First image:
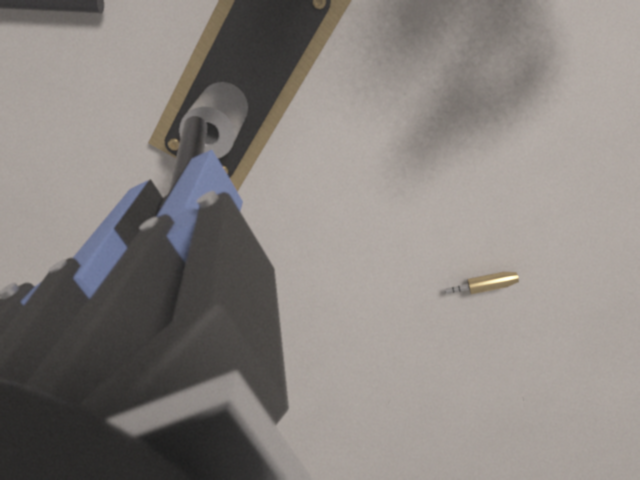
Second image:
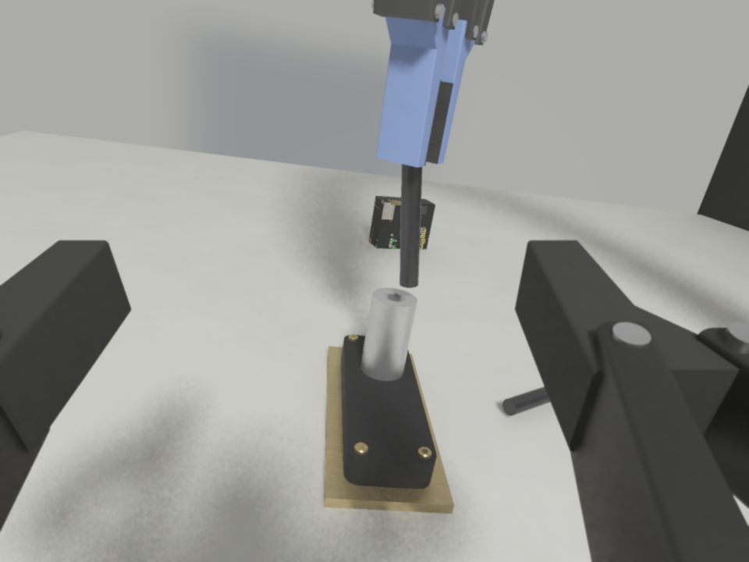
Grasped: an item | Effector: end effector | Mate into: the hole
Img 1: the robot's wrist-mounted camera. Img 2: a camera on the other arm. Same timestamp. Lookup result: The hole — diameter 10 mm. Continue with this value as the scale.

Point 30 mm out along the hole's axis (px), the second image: (405, 240)

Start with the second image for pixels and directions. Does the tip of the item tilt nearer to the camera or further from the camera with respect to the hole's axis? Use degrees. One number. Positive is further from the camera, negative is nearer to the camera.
2

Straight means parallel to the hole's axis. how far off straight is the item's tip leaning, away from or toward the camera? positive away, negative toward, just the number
+2°
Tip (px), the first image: (195, 127)
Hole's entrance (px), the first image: (207, 133)
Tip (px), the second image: (408, 284)
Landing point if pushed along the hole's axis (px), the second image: (405, 301)

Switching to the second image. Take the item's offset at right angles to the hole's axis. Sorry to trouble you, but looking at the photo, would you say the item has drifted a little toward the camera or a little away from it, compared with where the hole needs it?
toward

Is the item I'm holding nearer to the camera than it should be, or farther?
It's nearer than it should be.

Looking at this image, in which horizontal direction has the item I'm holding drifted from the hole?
To the right.

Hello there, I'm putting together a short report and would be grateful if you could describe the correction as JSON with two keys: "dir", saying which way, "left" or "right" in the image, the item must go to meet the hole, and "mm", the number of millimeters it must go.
{"dir": "left", "mm": 6}
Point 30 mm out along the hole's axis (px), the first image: (191, 158)
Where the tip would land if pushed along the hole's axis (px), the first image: (200, 120)

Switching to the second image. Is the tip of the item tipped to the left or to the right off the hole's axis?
Right
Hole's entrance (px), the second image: (395, 297)
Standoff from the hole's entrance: 9 mm
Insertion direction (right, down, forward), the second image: [-0.15, 0.92, 0.37]
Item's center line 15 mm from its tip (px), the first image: (192, 141)
